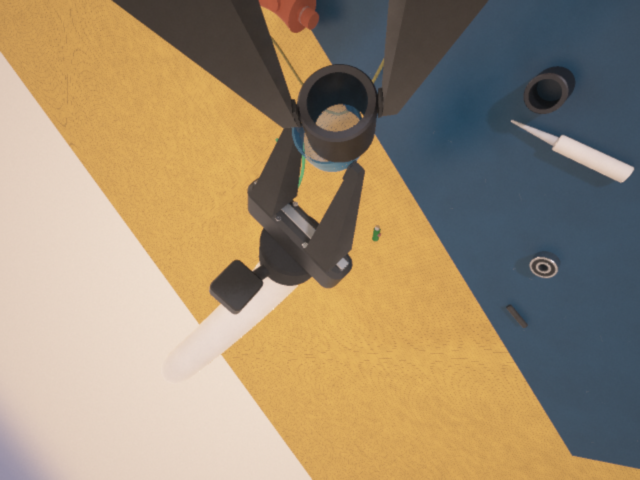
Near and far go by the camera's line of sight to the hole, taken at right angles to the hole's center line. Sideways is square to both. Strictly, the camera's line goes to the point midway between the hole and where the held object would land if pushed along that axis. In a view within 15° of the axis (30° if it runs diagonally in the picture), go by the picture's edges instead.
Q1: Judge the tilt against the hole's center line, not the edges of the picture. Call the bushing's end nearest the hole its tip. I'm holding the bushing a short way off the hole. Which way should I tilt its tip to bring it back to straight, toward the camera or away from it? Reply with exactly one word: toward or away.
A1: away
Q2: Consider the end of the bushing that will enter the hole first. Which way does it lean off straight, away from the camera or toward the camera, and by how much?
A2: Toward the camera, 4°
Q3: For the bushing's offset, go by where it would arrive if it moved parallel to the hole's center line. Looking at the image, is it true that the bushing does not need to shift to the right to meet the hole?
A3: Yes
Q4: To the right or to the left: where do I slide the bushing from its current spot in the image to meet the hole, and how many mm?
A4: To the left, 6.1 mm
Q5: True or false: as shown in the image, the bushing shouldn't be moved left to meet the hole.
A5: False
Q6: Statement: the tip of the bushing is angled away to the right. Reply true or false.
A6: false
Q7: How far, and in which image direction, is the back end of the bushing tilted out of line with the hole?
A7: 6° to the right
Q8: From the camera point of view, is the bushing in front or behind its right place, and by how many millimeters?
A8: In front, 5.4 mm
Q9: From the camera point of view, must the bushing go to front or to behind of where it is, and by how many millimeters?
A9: To behind, 5.4 mm
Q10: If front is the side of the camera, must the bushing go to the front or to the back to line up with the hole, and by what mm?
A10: To the back, 5.4 mm.
